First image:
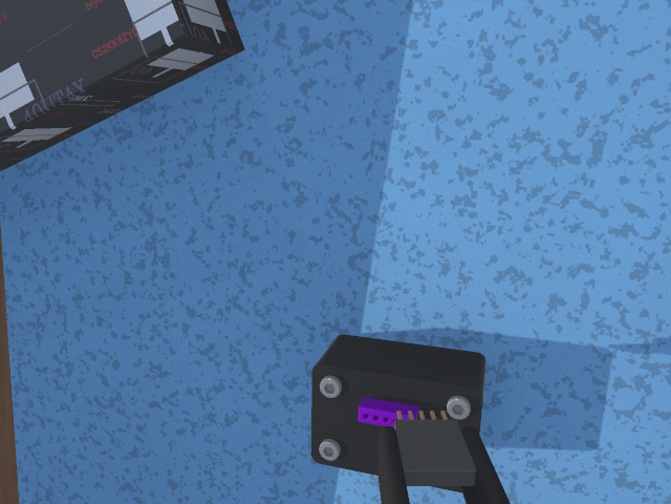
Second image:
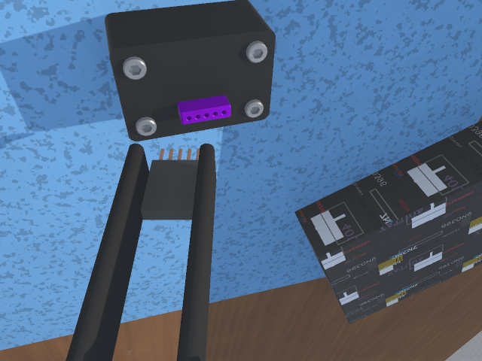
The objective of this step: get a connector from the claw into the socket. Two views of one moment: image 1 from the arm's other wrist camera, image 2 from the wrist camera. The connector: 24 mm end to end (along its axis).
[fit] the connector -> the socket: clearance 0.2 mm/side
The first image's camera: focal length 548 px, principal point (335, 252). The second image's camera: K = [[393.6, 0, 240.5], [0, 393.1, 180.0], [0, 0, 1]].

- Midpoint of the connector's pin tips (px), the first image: (420, 412)
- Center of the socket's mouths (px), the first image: (386, 419)
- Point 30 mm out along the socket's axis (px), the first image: (354, 499)
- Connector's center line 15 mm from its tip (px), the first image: (431, 450)
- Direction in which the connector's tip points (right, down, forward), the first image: [0.00, -0.24, 0.97]
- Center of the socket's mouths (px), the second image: (206, 115)
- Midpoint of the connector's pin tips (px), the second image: (180, 149)
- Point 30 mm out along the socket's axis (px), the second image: (236, 190)
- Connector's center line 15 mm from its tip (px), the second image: (174, 188)
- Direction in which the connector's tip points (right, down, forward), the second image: [0.00, -0.72, 0.69]
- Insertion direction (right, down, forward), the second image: [-0.29, -0.69, 0.66]
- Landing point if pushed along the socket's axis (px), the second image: (177, 138)
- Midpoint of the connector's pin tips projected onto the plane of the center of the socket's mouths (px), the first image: (423, 402)

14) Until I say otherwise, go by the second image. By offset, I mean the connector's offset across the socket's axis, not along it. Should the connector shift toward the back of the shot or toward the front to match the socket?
Toward the front

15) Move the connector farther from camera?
No

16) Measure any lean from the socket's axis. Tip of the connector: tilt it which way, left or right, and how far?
17° to the left

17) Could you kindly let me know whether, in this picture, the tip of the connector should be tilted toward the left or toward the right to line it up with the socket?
The tip should be tilted toward the left.
